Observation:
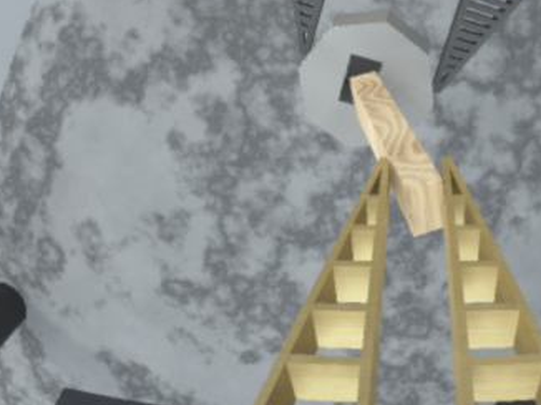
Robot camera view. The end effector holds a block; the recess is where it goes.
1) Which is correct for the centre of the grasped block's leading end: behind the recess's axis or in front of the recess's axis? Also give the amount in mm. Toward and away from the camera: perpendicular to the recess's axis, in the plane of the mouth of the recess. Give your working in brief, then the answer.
Tip at [366, 94], recess at [360, 81]
Gap along the axis ≈ 6.9 mm
Pushed straight in, it lands at [367, 88]
Its miss has a component of 4.9 px away from the viewer
Scale that way ≈ 2.21 px/mm
Offset = 4.9 / 2.21 = 2.2 mm
Answer: 2.2 mm behind
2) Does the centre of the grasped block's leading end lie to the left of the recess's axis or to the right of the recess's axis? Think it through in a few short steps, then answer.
Tip at [366, 94], recess at [360, 81]
Gap along the axis ≈ 6.9 mm
Pushed straight in, it lands at [367, 88]
Its miss has a component of 8.9 px to the right
Scale that way ≈ 2.37 px/mm
Offset = 8.9 / 2.37 = 3.8 mm
Answer: right
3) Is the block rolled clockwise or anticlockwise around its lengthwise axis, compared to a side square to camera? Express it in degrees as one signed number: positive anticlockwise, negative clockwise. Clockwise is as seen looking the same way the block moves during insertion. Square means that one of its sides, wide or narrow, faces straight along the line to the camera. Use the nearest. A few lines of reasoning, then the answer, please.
Across its tip, its midline runs from [353, 98] to [378, 91]
Square to the camera, that would run from [354, 101] to [377, 88]
So it's rolled about 15° clockwise
Answer: -15
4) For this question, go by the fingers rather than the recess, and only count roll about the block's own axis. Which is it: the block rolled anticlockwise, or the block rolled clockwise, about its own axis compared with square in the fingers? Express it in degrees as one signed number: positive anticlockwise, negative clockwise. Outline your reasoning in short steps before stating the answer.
Across its tip, its midline runs from [353, 98] to [378, 91]
Square in the fingers, that would run from [353, 96] to [378, 92]
So it's rolled about 7° anticlockwise
Answer: 7
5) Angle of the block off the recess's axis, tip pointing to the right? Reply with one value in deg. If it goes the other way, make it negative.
-20
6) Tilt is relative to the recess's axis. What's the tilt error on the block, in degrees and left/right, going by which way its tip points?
20° left
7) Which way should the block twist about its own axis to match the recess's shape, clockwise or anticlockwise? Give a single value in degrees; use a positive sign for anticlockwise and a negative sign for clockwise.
-26
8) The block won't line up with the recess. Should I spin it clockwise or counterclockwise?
Spin it 26° clockwise.
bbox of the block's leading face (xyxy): [349, 71, 382, 117]
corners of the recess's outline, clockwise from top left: [350, 53], [383, 62], [369, 109], [337, 100]
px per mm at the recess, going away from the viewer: 2.2
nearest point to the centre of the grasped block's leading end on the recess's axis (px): [358, 87]
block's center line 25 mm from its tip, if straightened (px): [360, 119]
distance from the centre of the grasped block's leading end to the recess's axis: 4.3 mm
